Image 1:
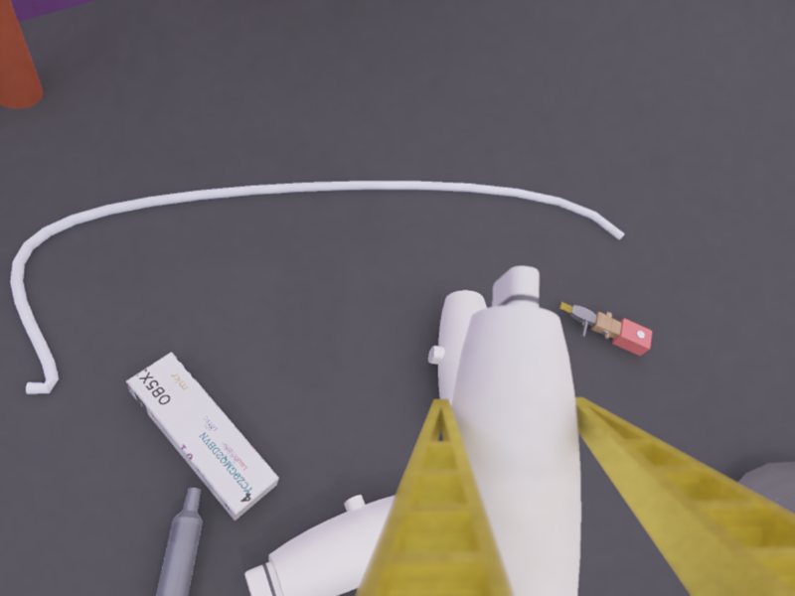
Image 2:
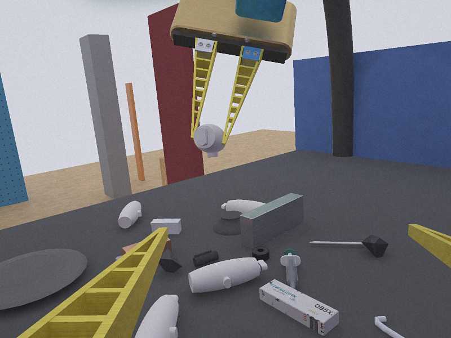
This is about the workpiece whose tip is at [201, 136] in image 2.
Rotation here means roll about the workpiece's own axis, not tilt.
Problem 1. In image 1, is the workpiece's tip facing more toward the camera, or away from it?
Away
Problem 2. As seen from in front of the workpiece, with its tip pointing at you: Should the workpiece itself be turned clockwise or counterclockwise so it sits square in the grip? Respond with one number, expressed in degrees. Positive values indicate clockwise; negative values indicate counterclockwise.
13
